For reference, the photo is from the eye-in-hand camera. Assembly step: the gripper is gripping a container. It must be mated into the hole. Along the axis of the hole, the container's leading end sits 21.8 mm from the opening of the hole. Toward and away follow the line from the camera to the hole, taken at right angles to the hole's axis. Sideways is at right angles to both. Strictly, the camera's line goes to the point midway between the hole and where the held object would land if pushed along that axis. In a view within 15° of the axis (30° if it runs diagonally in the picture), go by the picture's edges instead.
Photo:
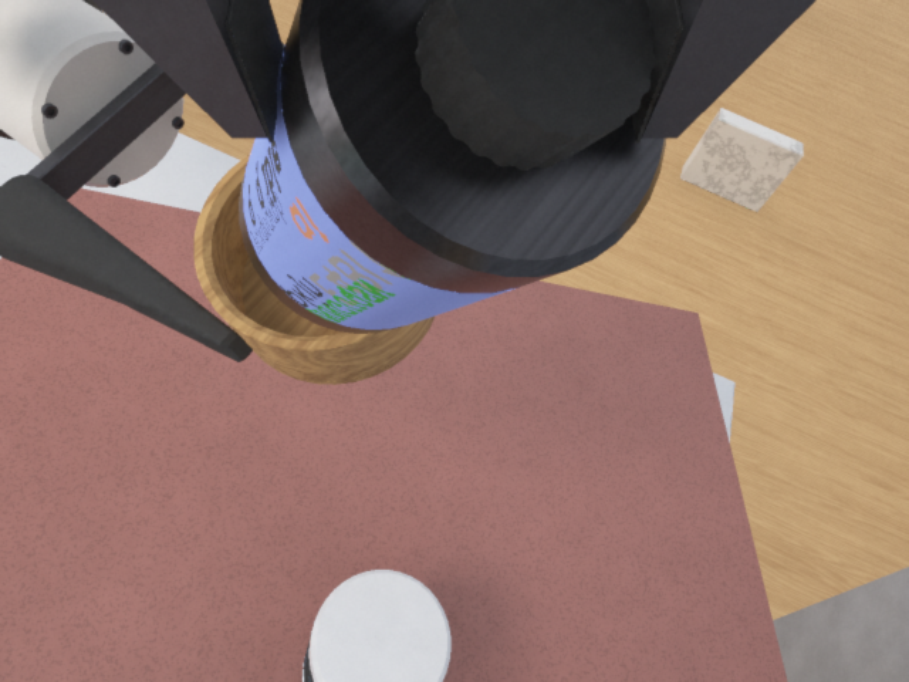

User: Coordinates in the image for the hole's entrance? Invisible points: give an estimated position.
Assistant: [316, 233]
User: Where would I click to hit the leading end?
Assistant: [357, 221]
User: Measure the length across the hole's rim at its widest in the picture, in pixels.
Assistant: 216
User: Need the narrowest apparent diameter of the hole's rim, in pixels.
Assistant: 187
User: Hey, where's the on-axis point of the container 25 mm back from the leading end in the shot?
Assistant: [387, 192]
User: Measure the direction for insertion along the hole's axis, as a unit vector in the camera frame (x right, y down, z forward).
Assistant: [0.00, 0.33, 0.94]
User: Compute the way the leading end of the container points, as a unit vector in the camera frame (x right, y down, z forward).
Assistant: [-0.40, 0.09, 0.91]
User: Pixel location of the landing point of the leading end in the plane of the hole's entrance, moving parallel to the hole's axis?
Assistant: [368, 260]
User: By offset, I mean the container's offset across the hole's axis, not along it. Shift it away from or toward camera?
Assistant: Away
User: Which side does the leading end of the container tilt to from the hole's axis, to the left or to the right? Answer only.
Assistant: Left
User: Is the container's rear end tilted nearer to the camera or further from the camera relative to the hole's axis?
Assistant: Nearer
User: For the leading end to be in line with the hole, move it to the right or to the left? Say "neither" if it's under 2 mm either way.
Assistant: Left
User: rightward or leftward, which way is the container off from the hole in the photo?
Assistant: rightward
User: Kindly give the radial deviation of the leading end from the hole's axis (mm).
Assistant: 17.5
